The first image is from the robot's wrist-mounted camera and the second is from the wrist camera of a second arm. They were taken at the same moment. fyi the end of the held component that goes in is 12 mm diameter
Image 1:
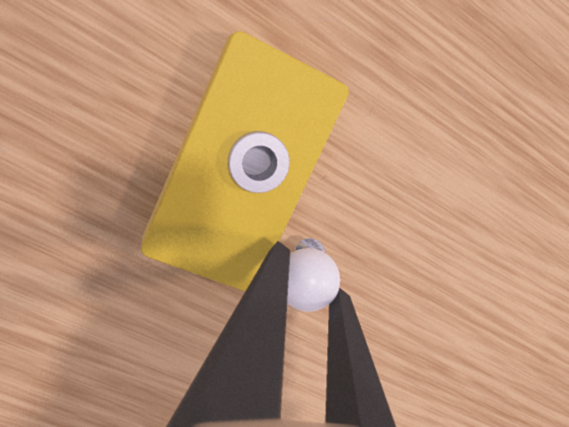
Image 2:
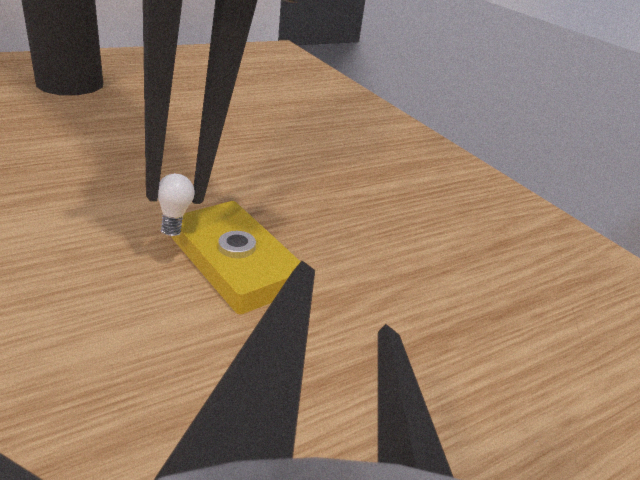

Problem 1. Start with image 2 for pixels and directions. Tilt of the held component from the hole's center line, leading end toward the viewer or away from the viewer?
toward
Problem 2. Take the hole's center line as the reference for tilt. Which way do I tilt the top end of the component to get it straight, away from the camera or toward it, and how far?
Toward the camera, 14 degrees
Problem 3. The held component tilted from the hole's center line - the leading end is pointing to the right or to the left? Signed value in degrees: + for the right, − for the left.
-8
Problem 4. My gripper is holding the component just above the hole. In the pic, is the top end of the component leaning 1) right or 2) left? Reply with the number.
1
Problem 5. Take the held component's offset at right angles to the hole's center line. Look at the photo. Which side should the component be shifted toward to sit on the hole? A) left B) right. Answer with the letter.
B
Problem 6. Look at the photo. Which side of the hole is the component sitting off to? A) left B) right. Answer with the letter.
A
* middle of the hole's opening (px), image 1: (259, 163)
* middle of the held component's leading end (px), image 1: (309, 251)
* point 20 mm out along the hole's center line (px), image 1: (270, 174)
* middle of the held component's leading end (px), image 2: (170, 232)
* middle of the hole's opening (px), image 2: (237, 240)
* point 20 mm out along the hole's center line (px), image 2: (238, 212)
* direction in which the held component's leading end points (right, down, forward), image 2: [-0.20, 0.93, 0.32]
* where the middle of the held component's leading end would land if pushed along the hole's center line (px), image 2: (170, 235)
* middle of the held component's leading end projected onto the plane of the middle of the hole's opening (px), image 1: (308, 250)
